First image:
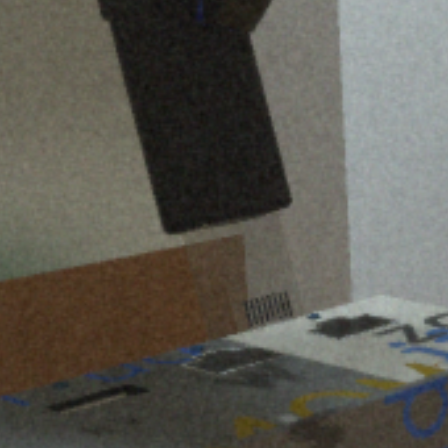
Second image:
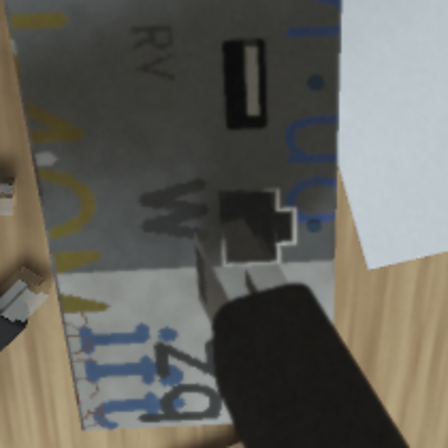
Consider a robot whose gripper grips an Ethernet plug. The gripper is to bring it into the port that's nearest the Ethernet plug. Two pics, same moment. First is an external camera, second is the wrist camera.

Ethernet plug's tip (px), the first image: (257, 328)
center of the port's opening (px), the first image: (235, 359)
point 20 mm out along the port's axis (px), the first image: (226, 215)
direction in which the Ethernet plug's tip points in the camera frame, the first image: [0.25, 0.97, 0.01]
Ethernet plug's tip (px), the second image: (219, 258)
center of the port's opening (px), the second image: (250, 228)
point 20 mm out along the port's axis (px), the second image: (258, 336)
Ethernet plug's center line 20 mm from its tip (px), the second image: (277, 366)
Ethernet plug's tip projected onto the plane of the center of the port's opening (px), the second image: (219, 234)
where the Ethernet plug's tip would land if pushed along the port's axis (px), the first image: (259, 363)

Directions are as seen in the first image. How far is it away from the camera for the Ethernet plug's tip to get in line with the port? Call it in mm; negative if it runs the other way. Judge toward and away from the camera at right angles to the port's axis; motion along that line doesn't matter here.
3

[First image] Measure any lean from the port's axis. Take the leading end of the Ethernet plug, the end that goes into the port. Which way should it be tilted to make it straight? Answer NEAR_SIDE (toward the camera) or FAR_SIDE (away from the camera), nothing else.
FAR_SIDE

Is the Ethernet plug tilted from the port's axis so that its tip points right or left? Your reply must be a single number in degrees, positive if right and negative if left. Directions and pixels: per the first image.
11

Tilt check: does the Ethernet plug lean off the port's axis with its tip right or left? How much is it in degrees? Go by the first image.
right, 11°

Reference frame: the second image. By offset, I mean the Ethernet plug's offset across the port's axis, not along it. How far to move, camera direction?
1 mm toward the camera.

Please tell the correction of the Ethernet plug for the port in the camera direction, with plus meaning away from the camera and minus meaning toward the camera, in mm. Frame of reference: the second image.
-1 mm

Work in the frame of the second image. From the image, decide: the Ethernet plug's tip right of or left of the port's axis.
left

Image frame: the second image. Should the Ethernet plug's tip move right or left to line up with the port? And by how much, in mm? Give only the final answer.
right, 4 mm
